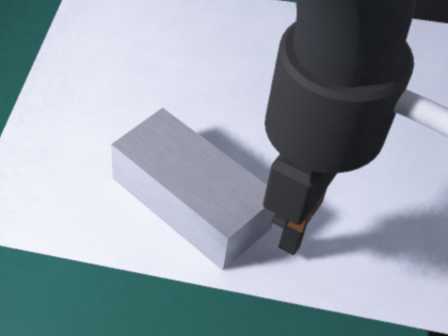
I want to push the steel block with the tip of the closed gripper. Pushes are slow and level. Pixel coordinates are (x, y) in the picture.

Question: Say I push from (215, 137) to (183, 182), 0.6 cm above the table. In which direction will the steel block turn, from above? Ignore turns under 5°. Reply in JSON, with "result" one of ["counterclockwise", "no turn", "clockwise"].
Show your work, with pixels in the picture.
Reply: In the picture, it goes mostly down.
The center of mass is at (191, 186). Projected to the push's height, it's at (190, 198).
The push's line passes left of the center of mass.
Pushing down, left of the center of mass, turns it counterclockwise.
Answer: {"result": "counterclockwise"}
